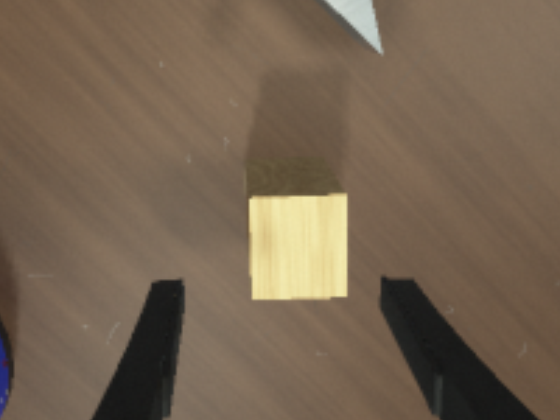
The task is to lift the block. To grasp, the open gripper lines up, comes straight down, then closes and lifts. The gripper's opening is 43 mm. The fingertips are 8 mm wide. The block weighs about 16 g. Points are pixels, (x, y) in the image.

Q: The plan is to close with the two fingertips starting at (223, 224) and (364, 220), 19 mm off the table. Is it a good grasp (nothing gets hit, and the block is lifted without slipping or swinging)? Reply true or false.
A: true
